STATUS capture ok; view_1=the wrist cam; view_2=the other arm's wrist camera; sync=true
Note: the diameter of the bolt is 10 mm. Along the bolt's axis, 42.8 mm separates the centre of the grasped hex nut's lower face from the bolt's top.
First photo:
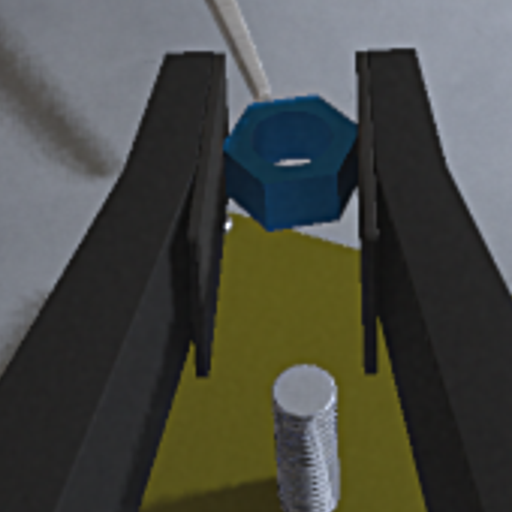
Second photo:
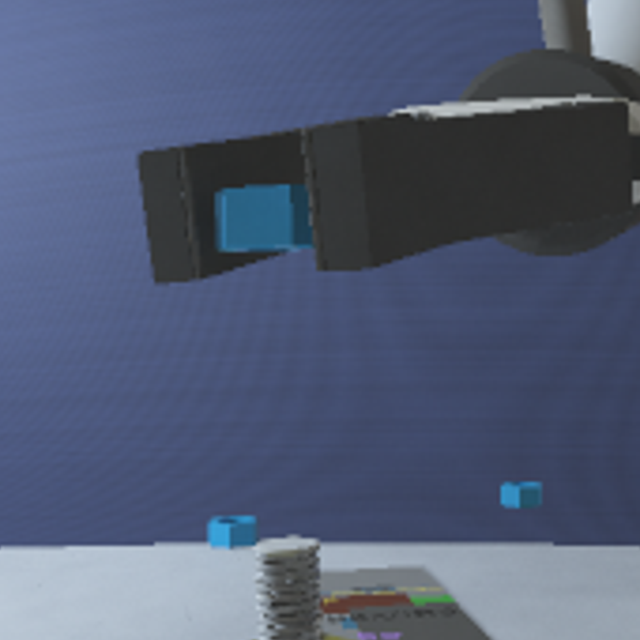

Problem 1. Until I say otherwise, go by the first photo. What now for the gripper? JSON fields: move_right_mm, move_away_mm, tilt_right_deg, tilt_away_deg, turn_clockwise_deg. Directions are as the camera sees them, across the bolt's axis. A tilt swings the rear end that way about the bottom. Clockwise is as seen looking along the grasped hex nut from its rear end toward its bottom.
{"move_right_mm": -0.1, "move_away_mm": 0.2, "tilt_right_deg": 1, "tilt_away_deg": -2, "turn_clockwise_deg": 0}
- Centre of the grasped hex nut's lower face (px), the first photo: [295, 186]
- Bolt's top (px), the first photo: [303, 389]
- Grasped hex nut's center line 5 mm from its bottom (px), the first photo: [292, 157]
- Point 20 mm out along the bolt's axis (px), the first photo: [299, 300]
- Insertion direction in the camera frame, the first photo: [0.01, 0.82, 0.57]
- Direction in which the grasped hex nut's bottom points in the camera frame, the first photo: [0.03, 0.84, 0.54]
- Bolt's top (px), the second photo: [286, 543]
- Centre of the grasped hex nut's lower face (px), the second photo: [276, 248]
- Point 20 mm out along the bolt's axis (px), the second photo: [281, 407]
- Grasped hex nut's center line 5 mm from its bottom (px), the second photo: [276, 214]
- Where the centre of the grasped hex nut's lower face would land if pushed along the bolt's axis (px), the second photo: [286, 543]
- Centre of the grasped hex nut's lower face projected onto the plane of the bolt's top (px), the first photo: [304, 391]
